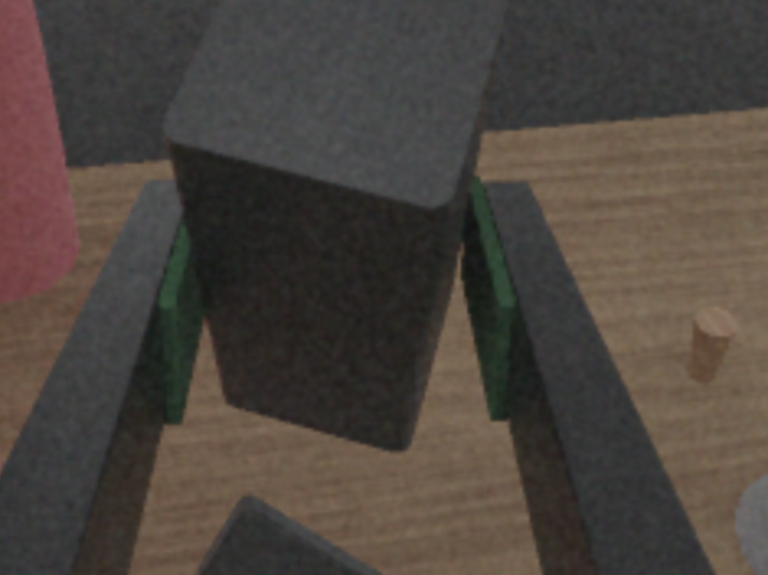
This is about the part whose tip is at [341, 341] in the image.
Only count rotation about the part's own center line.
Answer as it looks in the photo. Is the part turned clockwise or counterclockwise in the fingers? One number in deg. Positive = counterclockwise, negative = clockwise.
-17

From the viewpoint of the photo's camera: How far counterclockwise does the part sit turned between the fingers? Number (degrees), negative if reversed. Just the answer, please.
-17

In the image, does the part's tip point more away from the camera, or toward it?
Away
